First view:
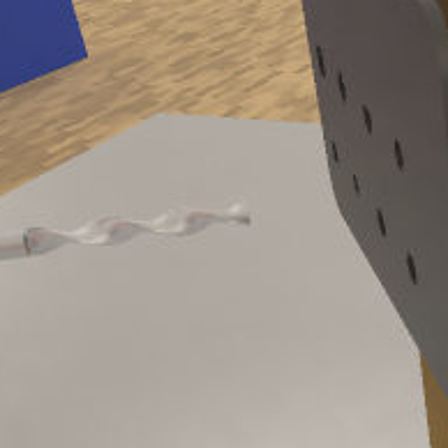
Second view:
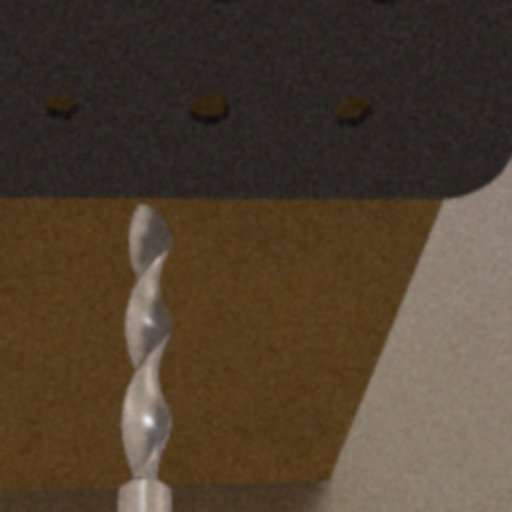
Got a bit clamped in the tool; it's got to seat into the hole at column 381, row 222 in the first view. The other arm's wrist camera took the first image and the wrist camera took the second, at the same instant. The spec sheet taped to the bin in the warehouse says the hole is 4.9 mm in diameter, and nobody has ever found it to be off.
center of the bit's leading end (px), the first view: (248, 212)
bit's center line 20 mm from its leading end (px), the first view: (119, 230)
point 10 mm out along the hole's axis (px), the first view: (320, 234)
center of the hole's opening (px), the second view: (210, 109)
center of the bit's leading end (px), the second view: (151, 217)
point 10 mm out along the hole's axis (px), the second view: (217, 169)
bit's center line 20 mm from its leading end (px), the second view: (147, 368)
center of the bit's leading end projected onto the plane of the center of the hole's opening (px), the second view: (141, 92)
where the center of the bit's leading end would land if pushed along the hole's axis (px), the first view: (366, 190)
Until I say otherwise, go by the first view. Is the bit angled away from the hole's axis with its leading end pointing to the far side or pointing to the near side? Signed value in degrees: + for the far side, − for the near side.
-3
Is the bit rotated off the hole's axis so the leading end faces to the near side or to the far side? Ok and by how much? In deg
3° to the near side
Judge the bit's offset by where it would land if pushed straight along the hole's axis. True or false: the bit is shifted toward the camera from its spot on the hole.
False
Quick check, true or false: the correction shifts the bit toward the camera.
True
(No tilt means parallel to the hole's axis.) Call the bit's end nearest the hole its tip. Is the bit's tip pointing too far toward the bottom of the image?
Yes
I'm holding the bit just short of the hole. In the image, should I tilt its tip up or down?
Up
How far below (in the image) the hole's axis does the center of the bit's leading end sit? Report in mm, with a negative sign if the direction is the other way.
-5.7
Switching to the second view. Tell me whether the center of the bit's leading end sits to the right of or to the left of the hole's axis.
left
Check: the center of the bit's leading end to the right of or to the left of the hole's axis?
left
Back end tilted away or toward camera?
toward
